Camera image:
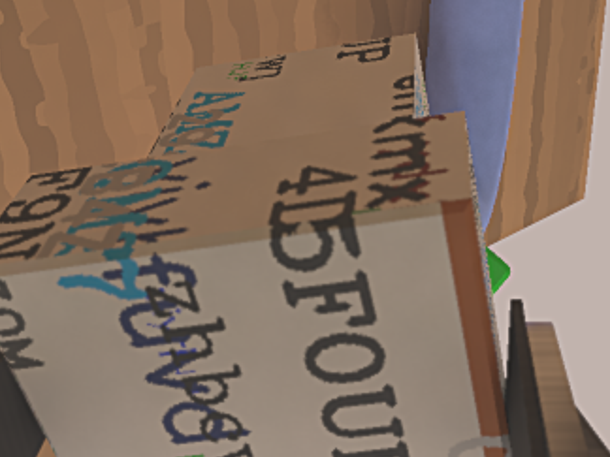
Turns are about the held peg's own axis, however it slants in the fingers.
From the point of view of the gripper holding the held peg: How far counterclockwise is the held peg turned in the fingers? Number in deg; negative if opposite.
9
